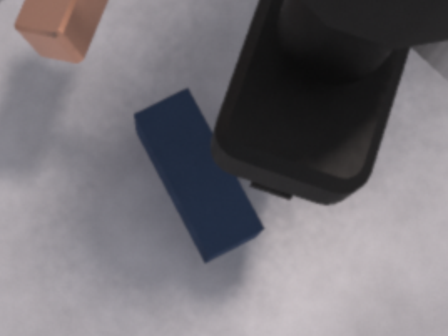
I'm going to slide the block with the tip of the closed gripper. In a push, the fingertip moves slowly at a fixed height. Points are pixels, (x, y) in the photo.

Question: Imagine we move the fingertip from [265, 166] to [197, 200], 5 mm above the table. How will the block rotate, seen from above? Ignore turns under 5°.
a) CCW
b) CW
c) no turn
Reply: b
